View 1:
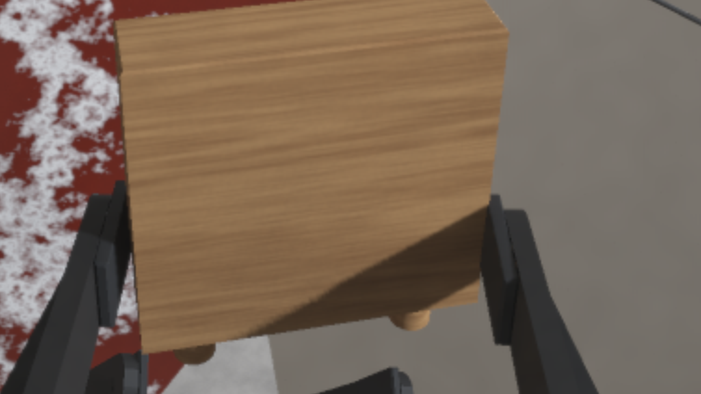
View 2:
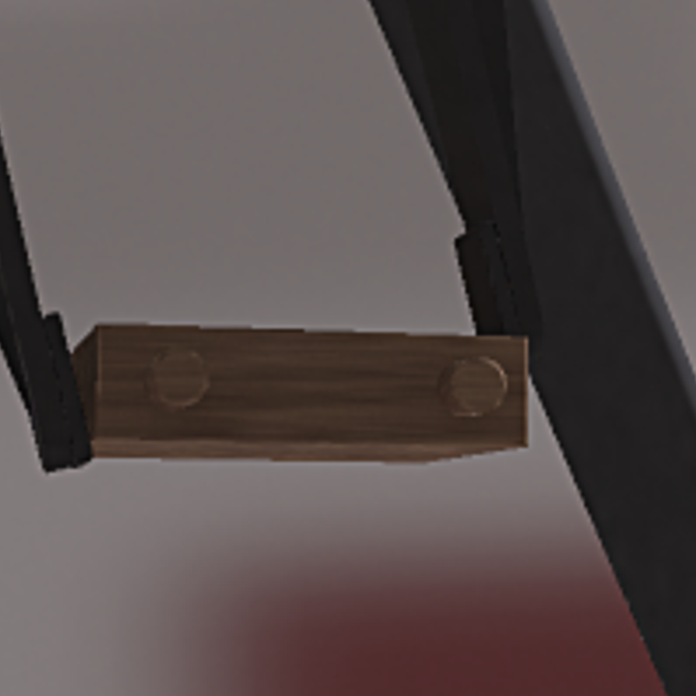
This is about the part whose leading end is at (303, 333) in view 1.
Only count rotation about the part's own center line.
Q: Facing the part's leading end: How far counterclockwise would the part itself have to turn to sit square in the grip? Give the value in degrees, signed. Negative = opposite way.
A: 14.2
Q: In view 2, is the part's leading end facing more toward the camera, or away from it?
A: toward
